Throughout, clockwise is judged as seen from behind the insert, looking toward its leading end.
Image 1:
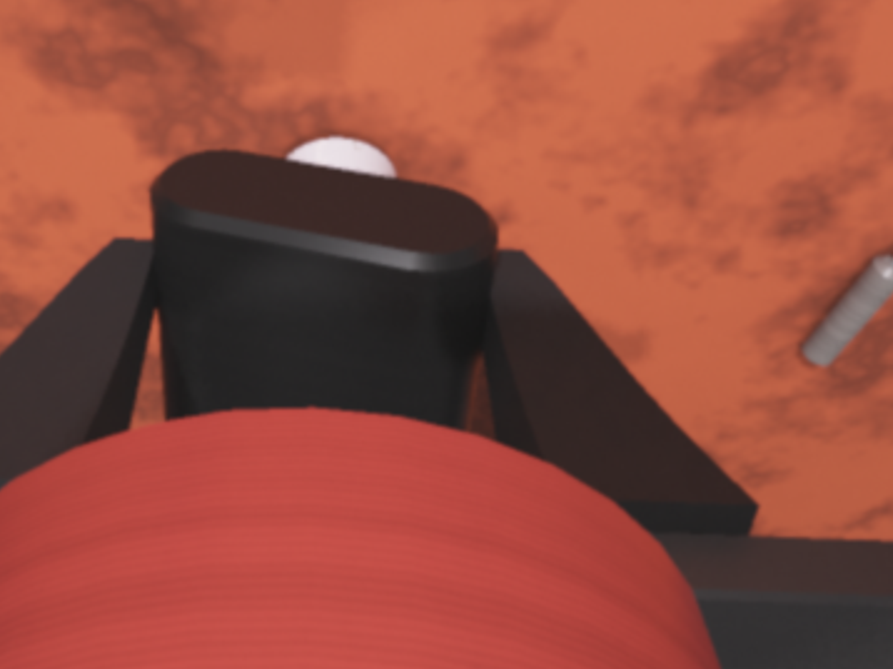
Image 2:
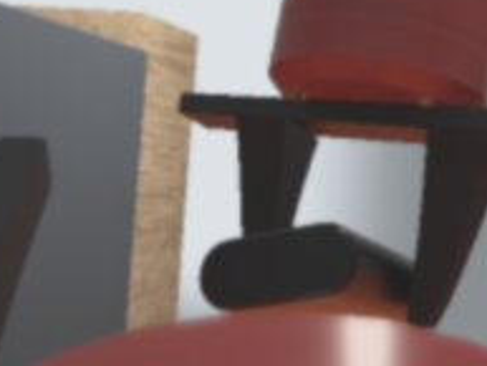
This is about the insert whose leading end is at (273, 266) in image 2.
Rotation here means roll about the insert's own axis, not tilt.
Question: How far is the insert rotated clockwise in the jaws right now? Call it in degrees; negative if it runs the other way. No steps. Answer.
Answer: +16
